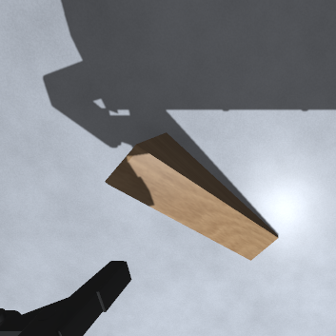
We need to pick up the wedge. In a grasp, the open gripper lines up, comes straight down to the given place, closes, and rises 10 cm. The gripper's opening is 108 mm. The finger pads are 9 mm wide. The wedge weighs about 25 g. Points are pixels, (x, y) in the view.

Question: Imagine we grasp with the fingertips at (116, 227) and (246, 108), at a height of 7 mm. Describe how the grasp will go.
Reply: It's held firmly, and lifts cleanly.
